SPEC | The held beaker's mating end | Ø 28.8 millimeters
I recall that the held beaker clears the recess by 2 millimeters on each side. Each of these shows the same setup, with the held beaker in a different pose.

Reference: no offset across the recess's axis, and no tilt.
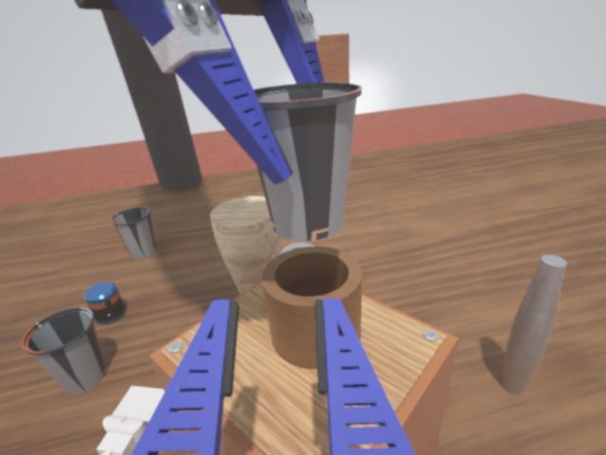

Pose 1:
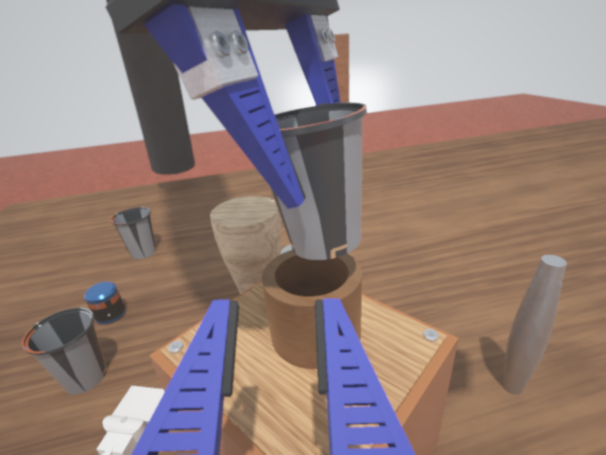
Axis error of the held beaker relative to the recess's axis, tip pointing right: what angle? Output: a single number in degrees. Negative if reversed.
6
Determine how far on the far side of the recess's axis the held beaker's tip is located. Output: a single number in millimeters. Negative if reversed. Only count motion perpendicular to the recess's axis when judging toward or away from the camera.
-1.8

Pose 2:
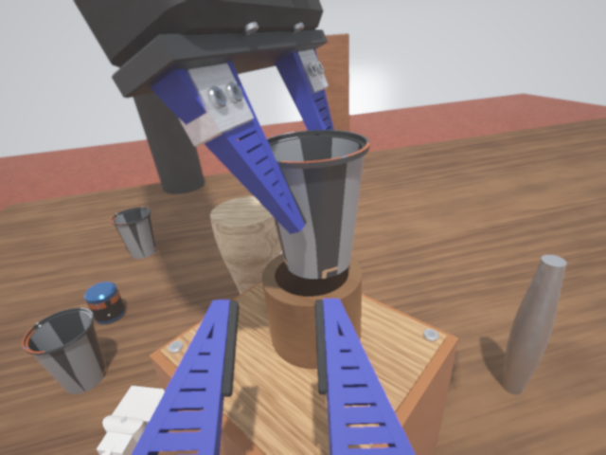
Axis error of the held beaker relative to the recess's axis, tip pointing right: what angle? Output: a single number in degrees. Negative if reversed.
0
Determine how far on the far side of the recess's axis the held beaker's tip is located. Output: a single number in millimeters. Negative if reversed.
1.4

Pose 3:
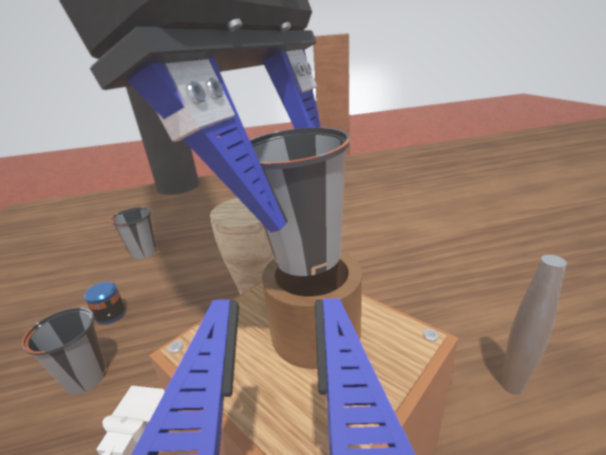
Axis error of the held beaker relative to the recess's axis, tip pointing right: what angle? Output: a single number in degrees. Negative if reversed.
3
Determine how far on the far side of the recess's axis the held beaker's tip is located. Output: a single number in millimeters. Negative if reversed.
3.6

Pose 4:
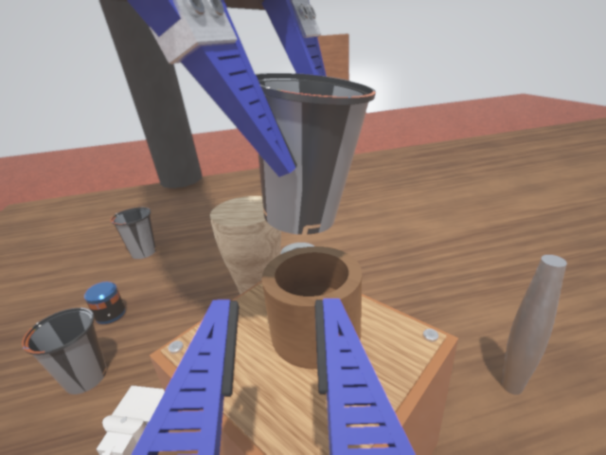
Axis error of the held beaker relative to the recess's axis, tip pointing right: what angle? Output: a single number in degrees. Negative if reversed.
-9
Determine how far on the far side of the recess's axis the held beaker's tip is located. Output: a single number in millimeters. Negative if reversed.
1.6

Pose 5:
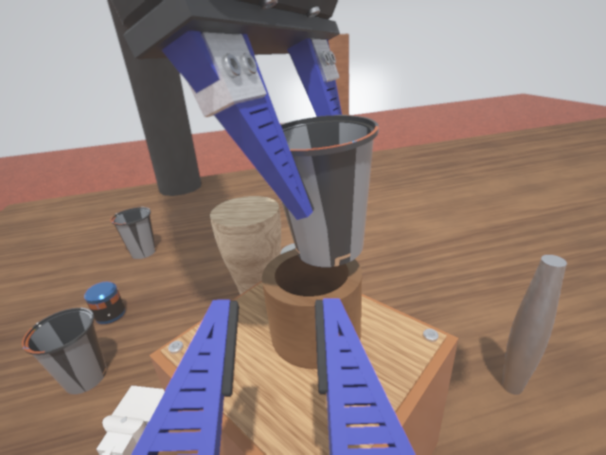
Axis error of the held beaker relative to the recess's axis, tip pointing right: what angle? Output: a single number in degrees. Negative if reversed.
3
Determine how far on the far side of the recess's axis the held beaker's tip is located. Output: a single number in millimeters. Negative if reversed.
3.2

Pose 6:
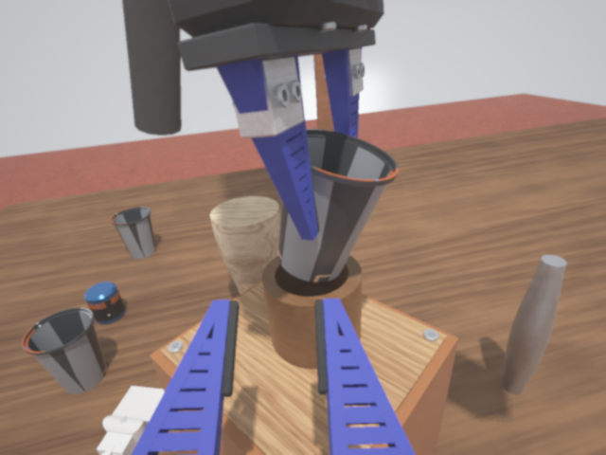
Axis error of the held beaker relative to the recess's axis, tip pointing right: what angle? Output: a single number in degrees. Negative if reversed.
-16
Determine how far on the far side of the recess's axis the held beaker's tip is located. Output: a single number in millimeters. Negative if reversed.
2.0

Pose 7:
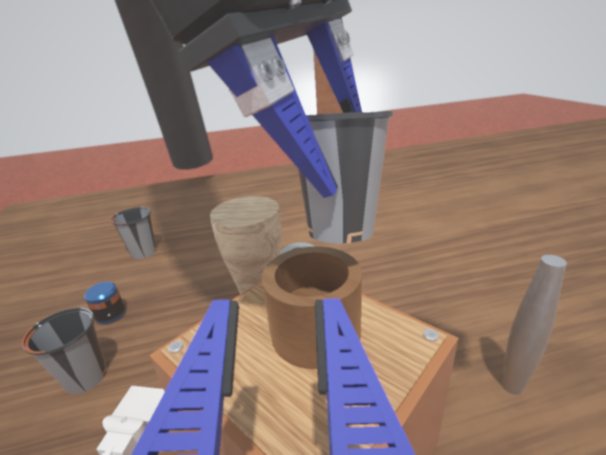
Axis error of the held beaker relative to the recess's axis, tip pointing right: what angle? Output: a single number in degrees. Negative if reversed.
-1
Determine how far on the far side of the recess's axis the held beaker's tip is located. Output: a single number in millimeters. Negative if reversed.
10.7
